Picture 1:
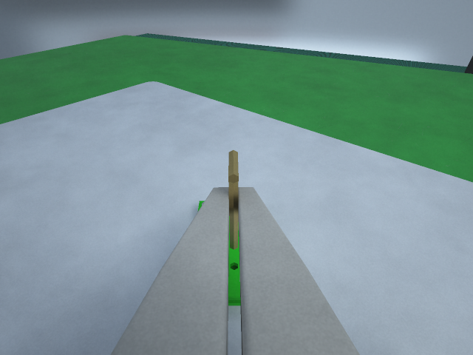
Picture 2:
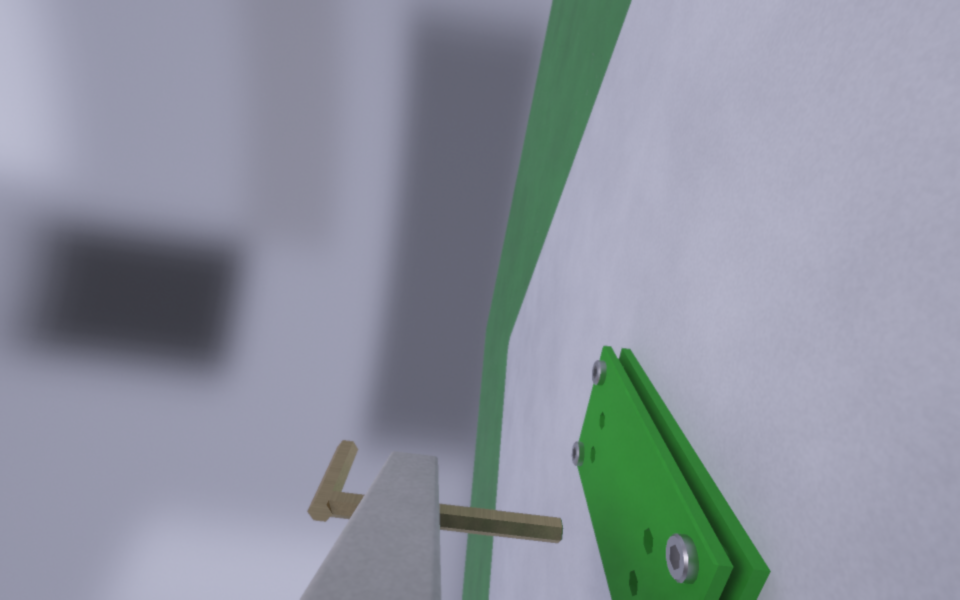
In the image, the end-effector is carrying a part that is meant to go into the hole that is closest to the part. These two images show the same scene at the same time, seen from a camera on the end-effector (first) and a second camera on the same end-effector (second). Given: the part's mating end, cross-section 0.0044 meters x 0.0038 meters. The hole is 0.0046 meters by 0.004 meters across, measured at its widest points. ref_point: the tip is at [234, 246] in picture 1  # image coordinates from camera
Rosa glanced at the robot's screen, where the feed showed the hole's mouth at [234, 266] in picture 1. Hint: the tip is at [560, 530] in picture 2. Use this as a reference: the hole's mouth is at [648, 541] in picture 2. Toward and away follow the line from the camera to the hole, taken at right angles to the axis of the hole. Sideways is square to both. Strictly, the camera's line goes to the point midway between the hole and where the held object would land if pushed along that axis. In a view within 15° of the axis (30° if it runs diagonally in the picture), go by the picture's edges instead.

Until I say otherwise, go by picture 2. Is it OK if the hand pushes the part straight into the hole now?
Yes. It's lined up and straight, so push it straight in.
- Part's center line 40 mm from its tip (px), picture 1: [233, 179]
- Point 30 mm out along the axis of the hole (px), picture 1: [233, 226]
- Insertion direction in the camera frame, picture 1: [0.00, 0.80, 0.61]
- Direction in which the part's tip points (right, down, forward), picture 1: [0.00, 0.79, 0.61]
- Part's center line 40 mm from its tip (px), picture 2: [336, 504]
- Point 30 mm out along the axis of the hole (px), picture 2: [482, 521]
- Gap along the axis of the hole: 1.60 cm
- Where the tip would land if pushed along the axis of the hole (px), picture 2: [648, 541]
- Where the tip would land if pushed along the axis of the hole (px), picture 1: [234, 266]
